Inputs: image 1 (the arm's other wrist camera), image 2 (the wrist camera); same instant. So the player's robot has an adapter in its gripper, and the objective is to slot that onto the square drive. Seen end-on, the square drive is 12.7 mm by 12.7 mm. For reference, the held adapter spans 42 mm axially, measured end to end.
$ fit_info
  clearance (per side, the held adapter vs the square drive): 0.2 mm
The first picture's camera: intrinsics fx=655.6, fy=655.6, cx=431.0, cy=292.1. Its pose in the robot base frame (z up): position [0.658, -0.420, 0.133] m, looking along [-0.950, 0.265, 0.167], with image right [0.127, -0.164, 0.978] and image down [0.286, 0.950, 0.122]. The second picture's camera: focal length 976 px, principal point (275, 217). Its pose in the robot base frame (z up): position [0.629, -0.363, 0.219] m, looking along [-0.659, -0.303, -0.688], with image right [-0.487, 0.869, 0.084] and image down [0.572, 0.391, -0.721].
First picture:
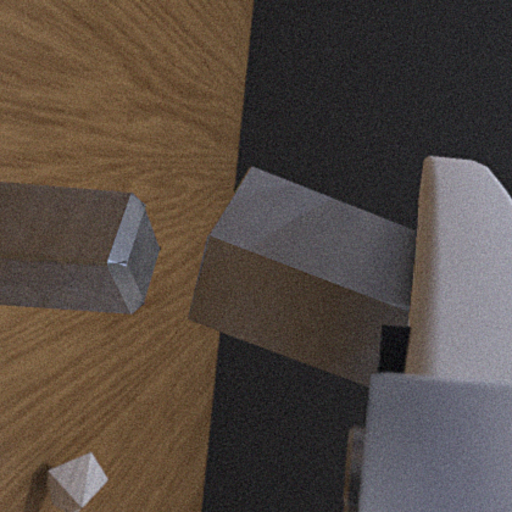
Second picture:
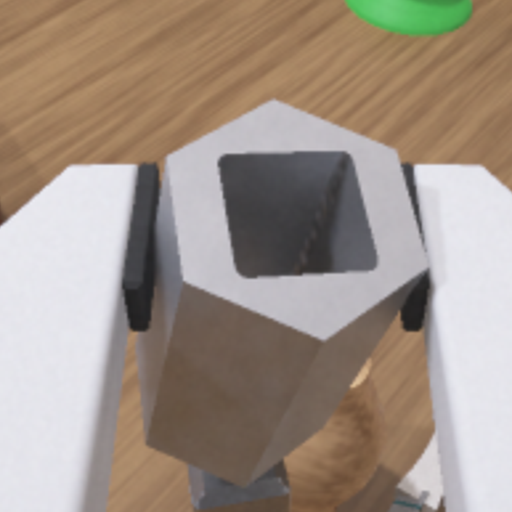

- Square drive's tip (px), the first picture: (144, 255)
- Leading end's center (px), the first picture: (228, 247)
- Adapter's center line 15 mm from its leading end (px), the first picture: (326, 285)
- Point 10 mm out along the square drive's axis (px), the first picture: (217, 261)
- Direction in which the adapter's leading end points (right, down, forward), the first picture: [-0.93, -0.36, -0.07]
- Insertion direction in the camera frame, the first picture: [-0.99, -0.07, -0.09]
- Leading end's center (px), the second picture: (228, 387)
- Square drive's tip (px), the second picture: (234, 452)
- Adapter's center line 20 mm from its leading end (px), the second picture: (256, 317)
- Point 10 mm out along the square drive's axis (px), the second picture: (232, 409)
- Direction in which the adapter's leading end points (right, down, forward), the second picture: [-0.19, 0.53, 0.83]
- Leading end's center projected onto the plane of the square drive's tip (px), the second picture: (231, 436)
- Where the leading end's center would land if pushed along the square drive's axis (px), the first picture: (149, 241)
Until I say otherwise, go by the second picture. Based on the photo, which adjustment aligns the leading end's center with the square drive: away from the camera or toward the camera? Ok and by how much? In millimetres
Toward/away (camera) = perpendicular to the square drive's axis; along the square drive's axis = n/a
2 mm toward
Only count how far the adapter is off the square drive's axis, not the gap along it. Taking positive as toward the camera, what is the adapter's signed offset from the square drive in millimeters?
-2 mm
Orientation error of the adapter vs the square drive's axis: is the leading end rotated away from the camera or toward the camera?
Away
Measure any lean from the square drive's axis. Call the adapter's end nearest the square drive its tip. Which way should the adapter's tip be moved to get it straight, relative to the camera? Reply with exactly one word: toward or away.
toward
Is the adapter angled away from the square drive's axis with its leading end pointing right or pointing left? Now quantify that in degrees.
10 deg left
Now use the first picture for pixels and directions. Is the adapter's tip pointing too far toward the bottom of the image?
No
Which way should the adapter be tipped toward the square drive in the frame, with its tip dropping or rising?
dropping
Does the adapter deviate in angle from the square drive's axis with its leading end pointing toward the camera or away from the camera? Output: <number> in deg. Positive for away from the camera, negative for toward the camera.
2
